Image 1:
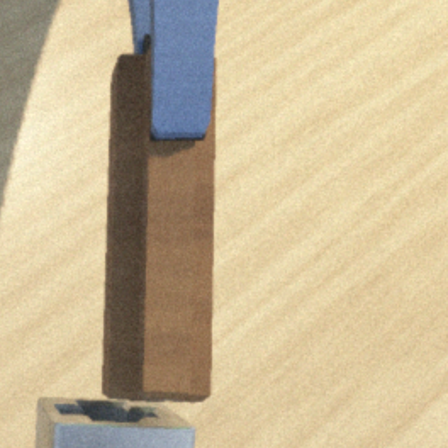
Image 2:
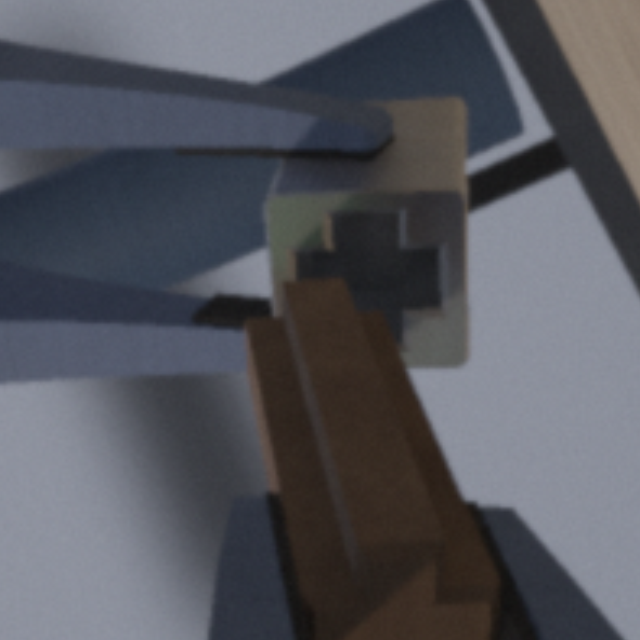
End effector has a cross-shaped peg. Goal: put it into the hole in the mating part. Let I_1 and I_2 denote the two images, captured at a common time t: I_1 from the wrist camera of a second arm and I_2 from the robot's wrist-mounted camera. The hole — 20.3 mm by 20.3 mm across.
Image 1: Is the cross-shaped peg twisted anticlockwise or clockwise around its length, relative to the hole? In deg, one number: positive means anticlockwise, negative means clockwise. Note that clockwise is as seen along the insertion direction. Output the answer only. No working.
-2.6
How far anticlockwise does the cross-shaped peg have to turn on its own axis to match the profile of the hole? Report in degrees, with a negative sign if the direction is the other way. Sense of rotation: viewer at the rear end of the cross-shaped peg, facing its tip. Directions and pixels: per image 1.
2.6
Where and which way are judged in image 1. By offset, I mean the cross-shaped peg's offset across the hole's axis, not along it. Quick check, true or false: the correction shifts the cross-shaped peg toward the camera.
False
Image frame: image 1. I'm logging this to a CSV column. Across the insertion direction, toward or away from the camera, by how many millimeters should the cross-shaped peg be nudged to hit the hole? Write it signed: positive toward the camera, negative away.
-5.9
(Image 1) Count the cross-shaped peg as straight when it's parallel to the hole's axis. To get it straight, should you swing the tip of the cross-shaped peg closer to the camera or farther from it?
farther
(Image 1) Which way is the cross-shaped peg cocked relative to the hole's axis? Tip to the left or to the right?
right
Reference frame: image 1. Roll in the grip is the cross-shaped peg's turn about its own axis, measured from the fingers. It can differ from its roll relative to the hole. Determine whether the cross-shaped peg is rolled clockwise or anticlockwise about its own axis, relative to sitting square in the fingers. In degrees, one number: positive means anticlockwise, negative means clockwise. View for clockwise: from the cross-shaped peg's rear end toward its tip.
6.7
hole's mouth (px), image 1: (110, 410)
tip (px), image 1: (154, 400)
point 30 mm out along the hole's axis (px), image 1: (119, 264)
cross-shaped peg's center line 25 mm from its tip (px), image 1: (157, 273)
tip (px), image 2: (312, 338)
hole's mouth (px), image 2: (367, 283)
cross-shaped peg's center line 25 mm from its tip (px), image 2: (337, 420)
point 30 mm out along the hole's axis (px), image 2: (352, 375)
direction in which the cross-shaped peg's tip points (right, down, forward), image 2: [0.02, -0.41, 0.91]
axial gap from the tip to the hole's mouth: 3.9 mm
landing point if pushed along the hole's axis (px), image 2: (315, 327)
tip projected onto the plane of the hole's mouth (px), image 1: (153, 419)
